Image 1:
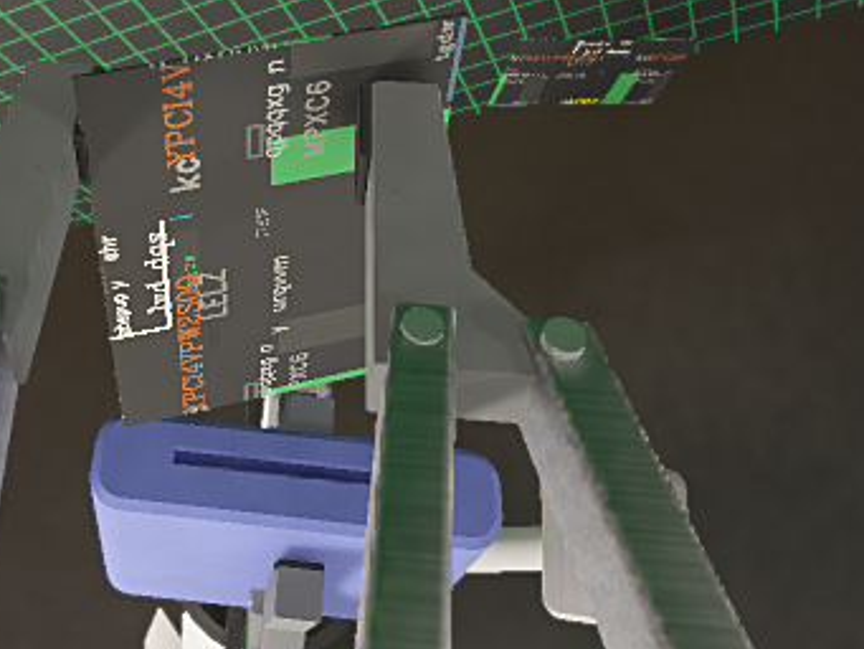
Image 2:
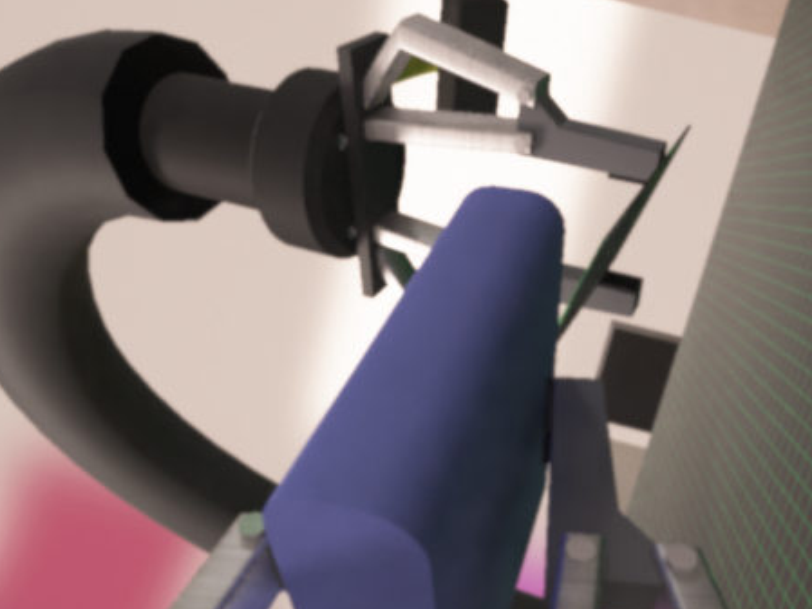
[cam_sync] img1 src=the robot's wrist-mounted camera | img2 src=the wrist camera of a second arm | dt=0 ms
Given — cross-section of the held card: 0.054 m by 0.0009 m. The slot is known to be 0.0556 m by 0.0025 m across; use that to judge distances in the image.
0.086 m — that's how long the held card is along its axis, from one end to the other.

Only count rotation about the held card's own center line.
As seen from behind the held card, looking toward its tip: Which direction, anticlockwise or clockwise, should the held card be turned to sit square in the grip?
Clockwise
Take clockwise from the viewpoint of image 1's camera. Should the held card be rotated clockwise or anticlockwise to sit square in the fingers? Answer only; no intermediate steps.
Clockwise
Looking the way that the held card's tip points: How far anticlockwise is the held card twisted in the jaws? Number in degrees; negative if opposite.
19
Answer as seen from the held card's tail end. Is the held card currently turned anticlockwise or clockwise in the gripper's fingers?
Anticlockwise
